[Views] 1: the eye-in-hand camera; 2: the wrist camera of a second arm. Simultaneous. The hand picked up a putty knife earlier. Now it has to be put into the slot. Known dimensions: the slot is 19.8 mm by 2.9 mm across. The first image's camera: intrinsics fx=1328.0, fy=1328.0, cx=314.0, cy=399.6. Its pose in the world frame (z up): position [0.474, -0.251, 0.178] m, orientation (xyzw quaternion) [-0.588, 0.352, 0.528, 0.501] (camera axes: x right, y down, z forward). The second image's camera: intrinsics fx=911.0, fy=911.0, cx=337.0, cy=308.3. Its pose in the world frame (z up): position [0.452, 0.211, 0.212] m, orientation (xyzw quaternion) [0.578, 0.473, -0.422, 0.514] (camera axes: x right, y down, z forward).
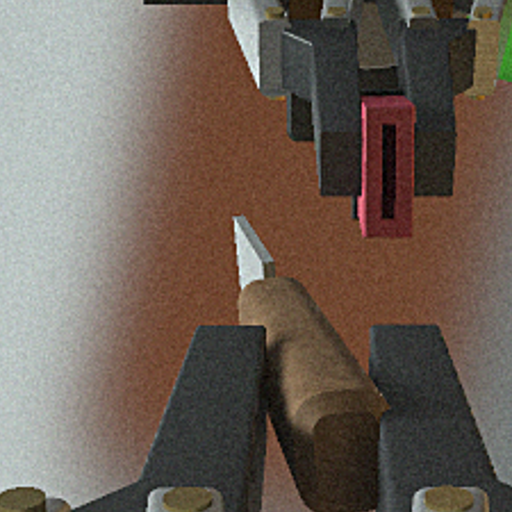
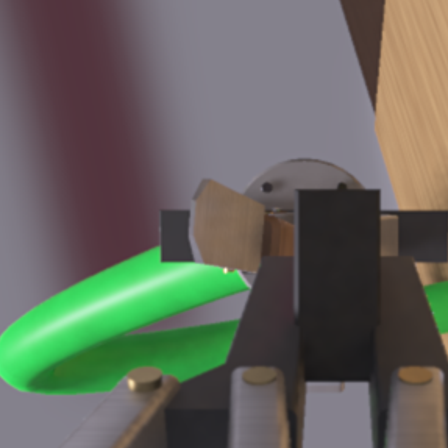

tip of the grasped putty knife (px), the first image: (239, 256)
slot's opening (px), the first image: (388, 172)
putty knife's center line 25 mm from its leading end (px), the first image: (251, 278)
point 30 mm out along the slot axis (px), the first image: (397, 189)
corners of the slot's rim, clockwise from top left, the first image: (382, 124), (396, 124), (395, 219), (381, 219)
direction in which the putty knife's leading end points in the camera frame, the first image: [-0.14, -0.27, 0.95]
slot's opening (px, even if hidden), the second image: (337, 290)
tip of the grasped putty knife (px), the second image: (192, 217)
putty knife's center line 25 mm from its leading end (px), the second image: (224, 228)
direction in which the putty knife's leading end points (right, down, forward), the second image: [-0.15, 0.00, -0.99]
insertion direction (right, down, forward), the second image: [0.00, 0.00, -1.00]
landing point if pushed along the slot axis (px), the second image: (183, 212)
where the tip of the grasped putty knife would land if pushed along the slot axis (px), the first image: (242, 247)
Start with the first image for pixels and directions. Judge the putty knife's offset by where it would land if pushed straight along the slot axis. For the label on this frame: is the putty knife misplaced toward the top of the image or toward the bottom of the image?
Bottom
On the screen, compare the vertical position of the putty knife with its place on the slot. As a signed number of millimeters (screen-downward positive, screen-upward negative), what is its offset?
+15.8 mm
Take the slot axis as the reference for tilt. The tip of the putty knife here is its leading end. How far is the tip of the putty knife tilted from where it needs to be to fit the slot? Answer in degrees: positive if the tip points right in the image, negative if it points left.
-8°
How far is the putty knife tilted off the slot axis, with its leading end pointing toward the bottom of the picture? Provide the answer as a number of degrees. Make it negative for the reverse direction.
0
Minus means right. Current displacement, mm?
30.8 mm
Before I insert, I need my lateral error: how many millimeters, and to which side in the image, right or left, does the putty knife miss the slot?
30.8 mm, left
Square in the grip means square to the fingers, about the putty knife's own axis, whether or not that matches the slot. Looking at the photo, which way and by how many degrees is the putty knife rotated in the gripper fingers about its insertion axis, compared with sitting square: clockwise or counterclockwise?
counterclockwise, 5°
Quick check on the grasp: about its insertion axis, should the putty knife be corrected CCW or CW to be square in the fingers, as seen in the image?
CW
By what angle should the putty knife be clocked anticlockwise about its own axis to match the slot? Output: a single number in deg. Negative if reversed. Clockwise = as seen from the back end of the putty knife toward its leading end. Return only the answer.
-5
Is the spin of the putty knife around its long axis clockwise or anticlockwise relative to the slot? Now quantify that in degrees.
5° anticlockwise
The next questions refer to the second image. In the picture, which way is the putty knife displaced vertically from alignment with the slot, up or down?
Up
